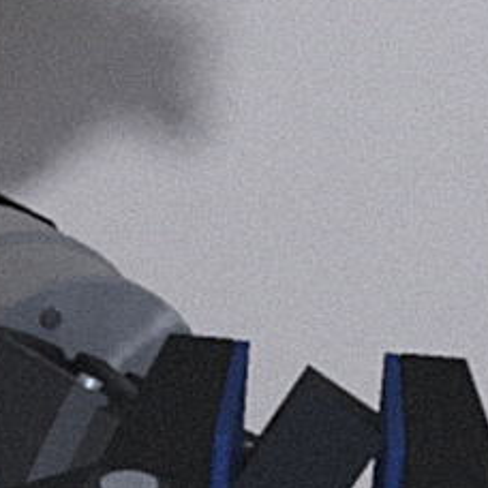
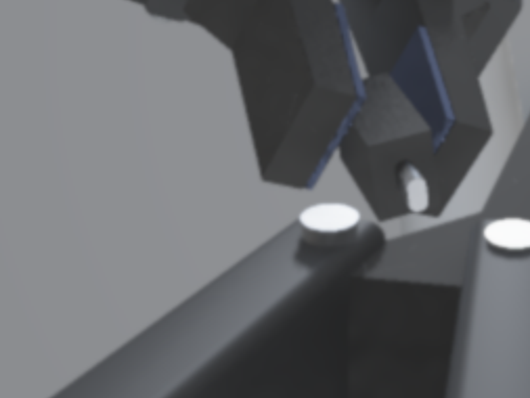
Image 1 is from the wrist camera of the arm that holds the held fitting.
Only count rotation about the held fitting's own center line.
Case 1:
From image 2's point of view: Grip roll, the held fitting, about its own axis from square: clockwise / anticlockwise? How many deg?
Anticlockwise, 30 degrees

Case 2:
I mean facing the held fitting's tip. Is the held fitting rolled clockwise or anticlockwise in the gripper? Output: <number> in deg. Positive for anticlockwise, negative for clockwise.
30

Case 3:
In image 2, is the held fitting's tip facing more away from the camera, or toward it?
Toward
